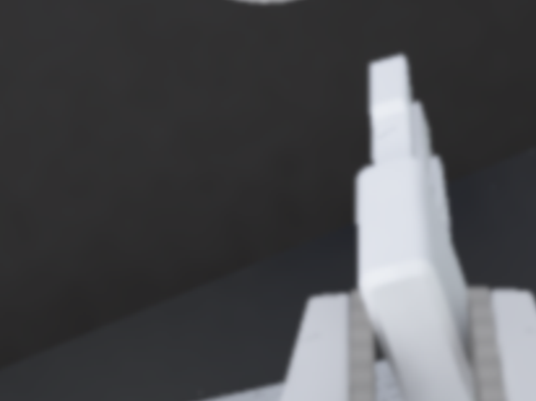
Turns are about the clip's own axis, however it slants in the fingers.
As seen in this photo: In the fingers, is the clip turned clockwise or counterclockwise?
counterclockwise
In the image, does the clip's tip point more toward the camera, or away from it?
away
